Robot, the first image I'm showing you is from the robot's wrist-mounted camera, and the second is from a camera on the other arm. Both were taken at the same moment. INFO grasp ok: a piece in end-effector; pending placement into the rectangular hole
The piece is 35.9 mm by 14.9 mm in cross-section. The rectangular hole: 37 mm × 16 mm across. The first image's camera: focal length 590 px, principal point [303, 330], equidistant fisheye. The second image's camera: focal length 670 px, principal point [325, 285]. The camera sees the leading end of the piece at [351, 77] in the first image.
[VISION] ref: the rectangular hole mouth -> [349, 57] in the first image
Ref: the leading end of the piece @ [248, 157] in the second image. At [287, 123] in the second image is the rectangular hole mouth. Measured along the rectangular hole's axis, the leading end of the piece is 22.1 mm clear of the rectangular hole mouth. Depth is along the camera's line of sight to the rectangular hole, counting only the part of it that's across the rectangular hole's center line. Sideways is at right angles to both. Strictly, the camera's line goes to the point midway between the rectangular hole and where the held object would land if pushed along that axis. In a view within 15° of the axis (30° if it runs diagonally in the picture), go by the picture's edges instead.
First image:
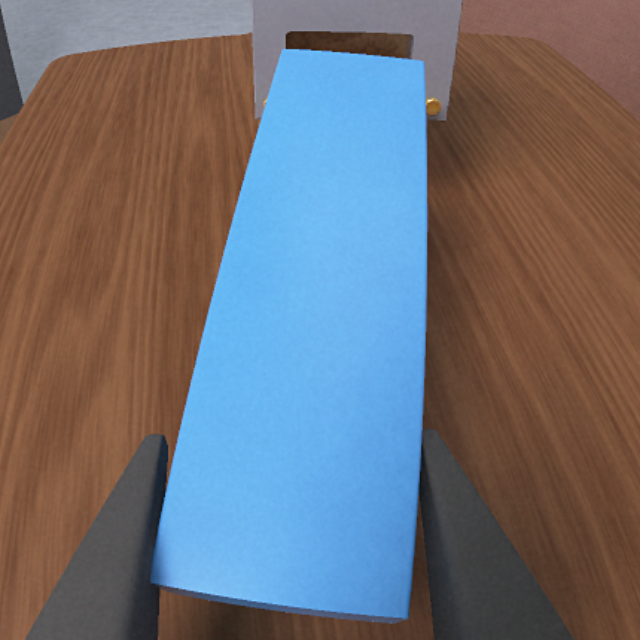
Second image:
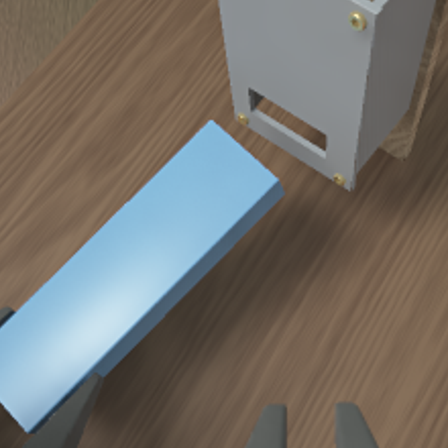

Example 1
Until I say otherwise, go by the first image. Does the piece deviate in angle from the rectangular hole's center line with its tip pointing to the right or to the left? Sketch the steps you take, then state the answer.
Tip at [351, 77]
50 mm back along its center line: [332, 218]
If it were straight, that would be at [377, 178]
The difference has a component of 55.1 px to the left
At about 5.17 px/mm, that's 55.1 / 5.17 = 10.7 mm
Its back end leans asin(10.7 / 50) = 12° that way, so its tip points to the right
Final answer: Right
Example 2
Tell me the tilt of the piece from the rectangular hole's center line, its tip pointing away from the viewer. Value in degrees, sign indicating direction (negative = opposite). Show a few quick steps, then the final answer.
Tip at [351, 77]
50 mm back along its center line: [332, 218]
If it were straight, that would be at [377, 178]
The difference has a component of 33.8 px away from the viewer
At about 4.26 px/mm, that's 33.8 / 4.26 = 7.9 mm
Its back end leans asin(7.9 / 50) = 9° that way, so its tip points toward the viewer
Final answer: -9
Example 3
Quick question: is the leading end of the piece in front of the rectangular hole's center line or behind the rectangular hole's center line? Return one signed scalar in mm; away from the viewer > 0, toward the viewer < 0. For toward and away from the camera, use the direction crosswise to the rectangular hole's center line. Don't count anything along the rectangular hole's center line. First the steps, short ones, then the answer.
The first image: tip at [351, 77], rectangular hole at [349, 57]
The second image: tip at [248, 157], rectangular hole at [287, 123]
Let g be the gap along the axis, d the offset away from the first image's camera, and s the offset to the right in the first image
s ≈ -0.9 mm
In the first image it looks 5.3 mm out along the axis: 0.36 g + 0.93 d + 0.01 s = 5.3
In the second image it looks 18.9 mm out along the axis: 0.89 g + 0.35 d - 0.3 s = 18.9
Solving: g = 22.0 mm, d = -2.8 mm
Final answer: -2.8
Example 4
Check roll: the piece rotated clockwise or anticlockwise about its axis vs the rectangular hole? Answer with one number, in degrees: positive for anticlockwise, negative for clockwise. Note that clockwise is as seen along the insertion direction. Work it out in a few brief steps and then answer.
Across its tip, its midline runs from [282, 72] to [421, 84]
Matched to the rectangular hole, that would run from [282, 72] to [421, 84]
So it's rolled about 0°
Final answer: 0
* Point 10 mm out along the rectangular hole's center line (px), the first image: [353, 69]
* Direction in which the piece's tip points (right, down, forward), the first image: [0.13, -0.85, 0.51]
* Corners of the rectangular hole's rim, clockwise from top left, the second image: [247, 86], [327, 135], [325, 158], [250, 112]
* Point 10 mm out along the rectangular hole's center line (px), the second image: [271, 141]
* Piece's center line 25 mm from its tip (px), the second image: [201, 204]
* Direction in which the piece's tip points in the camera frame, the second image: [0.69, -0.72, 0.09]
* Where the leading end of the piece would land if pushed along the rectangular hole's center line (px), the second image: [283, 117]
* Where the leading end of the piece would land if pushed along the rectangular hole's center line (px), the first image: [344, 49]
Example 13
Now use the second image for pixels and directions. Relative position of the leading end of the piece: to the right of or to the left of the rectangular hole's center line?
Left
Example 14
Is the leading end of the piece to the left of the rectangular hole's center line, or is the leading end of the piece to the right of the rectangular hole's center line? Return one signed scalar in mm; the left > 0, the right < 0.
2.5
